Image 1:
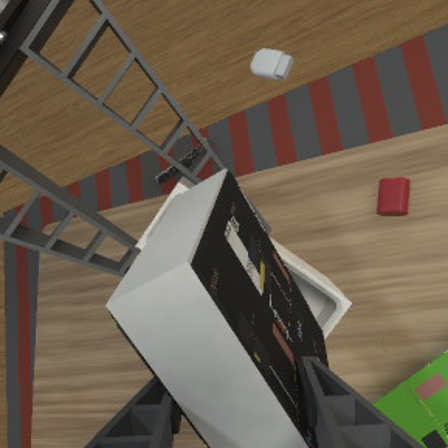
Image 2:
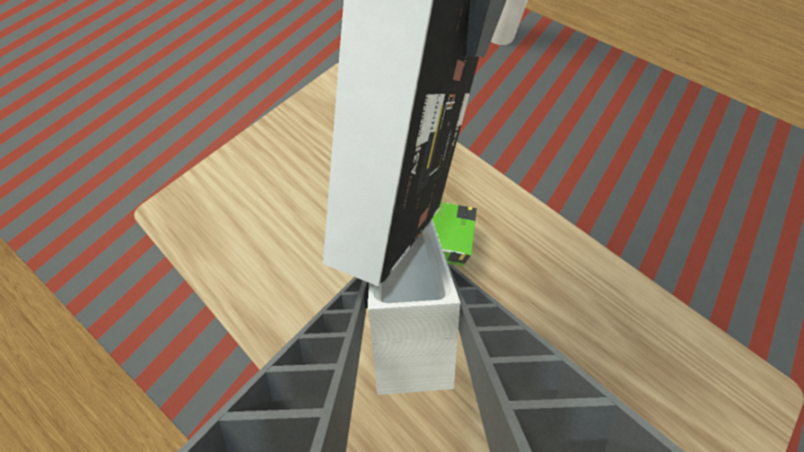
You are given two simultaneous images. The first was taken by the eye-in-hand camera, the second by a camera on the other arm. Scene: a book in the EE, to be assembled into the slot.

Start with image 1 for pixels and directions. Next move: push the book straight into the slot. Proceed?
Not yet. Swing the book's rear end 7 degrees right and 10 degrees up in the image, pivoting on its leading end. Roll it 25 degrees counterclockwise, as seen from its rear end. Move the book 2 mm left and 4 mm down in the image. Then guide it straight in.
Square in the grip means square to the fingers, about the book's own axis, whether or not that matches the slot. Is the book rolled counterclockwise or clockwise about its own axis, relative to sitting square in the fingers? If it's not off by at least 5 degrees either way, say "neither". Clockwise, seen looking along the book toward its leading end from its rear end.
Counterclockwise
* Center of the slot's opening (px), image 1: [247, 276]
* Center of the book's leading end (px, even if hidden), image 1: [254, 269]
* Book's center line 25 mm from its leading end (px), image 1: [251, 295]
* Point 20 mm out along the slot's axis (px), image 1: [251, 288]
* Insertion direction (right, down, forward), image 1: [-0.08, -0.24, 0.97]
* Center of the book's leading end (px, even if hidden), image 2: [394, 229]
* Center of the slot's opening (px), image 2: [405, 238]
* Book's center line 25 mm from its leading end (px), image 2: [404, 176]
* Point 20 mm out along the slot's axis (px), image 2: [403, 198]
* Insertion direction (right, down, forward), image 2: [0.03, 0.88, 0.47]
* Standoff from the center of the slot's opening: 5 mm
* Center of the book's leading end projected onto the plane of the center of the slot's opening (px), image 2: [394, 239]
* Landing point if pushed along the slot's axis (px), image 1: [253, 266]
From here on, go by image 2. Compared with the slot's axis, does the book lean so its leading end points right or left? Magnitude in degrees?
Left, 12 degrees
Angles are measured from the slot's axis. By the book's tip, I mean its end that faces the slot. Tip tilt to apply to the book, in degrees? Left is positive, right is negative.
-12°
